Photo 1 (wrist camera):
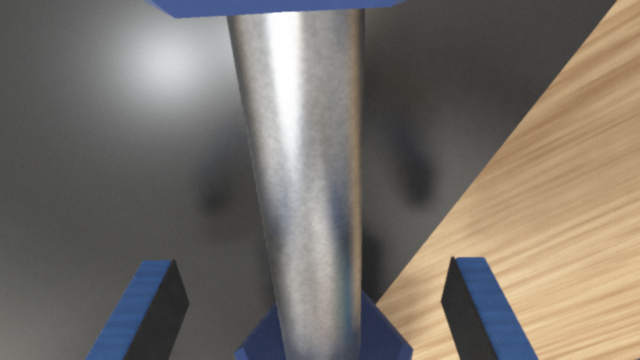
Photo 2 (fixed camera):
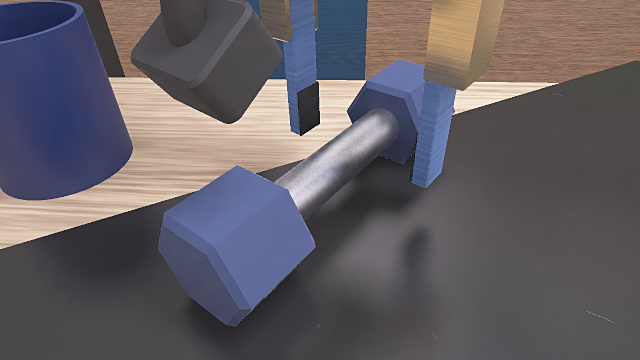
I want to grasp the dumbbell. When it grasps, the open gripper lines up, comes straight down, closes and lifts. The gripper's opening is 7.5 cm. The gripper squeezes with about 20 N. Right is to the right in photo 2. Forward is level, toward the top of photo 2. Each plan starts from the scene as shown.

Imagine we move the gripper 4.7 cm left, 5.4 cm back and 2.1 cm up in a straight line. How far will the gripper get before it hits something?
All the way

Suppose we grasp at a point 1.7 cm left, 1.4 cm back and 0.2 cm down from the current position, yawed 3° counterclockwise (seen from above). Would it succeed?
Yes.

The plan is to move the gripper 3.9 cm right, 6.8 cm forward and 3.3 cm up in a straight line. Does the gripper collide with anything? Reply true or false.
false

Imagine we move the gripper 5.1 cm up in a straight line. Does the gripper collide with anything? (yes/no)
no
